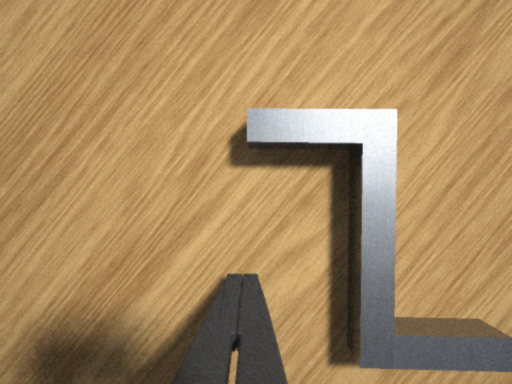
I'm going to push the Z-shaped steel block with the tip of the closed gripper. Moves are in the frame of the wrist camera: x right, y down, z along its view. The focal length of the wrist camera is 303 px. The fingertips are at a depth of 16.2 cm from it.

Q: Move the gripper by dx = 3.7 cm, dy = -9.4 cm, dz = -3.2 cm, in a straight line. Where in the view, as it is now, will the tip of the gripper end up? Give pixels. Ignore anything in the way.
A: (327, 82)

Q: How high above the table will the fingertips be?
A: 3.9 cm

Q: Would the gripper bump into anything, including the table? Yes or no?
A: No

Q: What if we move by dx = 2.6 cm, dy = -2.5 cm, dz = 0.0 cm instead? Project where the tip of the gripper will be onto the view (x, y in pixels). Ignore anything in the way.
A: (292, 235)
